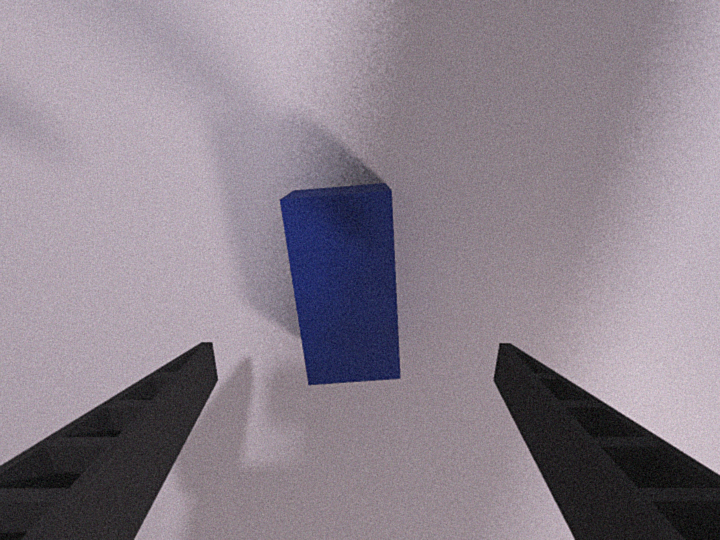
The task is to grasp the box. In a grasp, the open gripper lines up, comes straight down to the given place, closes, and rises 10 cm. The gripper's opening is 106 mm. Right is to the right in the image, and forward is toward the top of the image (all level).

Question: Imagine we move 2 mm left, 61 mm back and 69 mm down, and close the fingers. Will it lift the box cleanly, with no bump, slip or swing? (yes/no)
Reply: no

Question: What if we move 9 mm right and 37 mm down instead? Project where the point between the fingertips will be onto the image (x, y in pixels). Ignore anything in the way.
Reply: (376, 316)

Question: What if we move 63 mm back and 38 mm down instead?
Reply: (356, 420)
